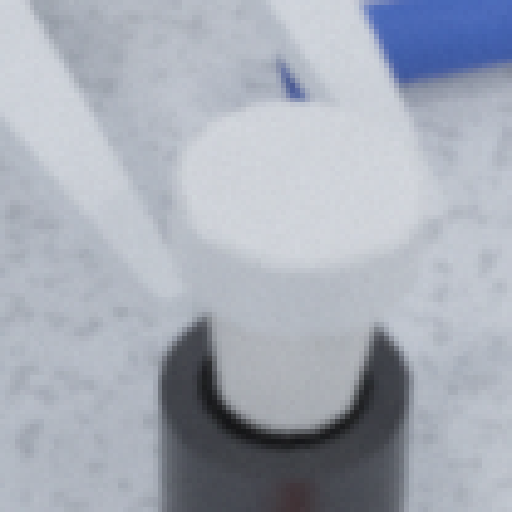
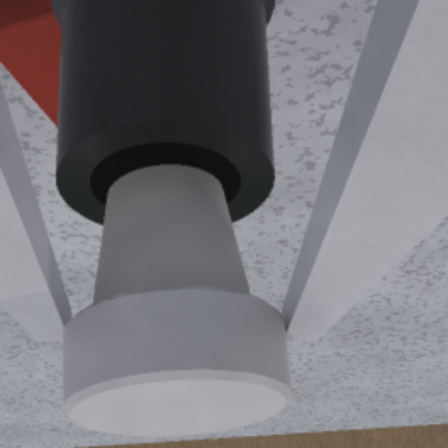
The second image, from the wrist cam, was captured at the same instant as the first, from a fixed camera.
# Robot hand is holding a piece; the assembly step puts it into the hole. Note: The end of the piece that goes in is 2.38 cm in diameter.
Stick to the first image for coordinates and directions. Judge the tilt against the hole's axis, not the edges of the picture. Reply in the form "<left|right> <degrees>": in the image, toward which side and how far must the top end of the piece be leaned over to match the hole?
left 2

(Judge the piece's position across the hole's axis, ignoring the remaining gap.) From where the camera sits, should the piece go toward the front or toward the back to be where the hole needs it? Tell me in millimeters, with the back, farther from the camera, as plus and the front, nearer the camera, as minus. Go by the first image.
+0.8 mm
